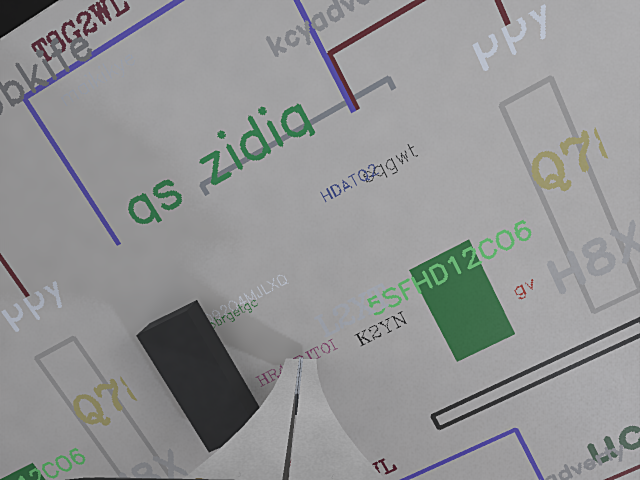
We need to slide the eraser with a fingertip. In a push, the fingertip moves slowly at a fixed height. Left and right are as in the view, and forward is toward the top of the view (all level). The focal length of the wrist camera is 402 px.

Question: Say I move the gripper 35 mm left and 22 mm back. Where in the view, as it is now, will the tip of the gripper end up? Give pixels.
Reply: (221, 412)

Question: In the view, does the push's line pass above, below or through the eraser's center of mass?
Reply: Below it

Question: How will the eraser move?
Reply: It slides, and turns clockwise by about 35° (seen from above).
